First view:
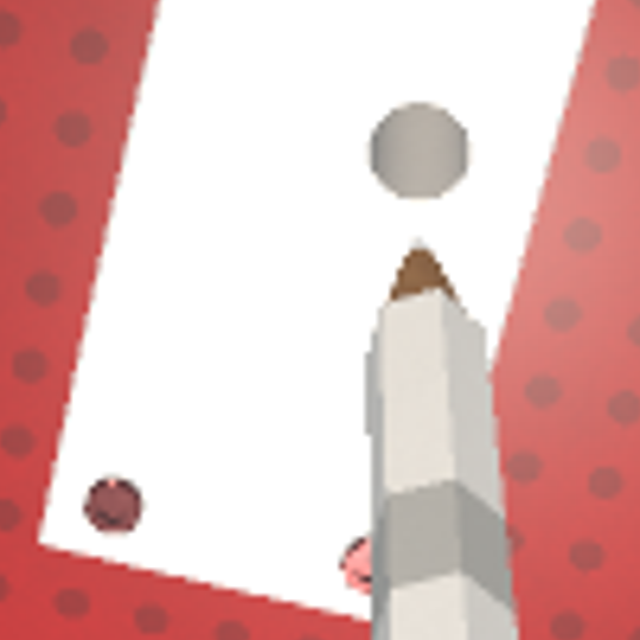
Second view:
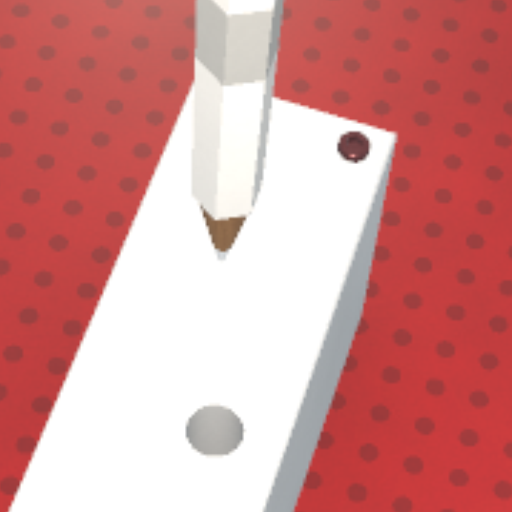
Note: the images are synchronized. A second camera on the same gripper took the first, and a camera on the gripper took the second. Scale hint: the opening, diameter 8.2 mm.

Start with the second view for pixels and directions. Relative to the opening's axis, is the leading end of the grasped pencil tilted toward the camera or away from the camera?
Away
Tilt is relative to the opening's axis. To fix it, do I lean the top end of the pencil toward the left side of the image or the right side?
Left side
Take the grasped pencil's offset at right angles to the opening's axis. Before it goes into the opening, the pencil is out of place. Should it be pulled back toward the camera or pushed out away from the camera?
Pulled back
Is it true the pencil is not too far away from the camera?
No
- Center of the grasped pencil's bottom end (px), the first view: (418, 239)
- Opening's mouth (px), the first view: (419, 152)
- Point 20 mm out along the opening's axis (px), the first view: (417, 238)
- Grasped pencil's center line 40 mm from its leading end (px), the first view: (438, 563)
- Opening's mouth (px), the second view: (214, 430)
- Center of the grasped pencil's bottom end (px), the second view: (221, 258)
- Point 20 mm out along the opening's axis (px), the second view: (216, 354)
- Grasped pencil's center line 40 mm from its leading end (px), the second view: (238, 31)
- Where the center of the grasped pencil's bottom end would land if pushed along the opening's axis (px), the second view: (218, 400)
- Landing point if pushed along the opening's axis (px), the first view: (421, 93)
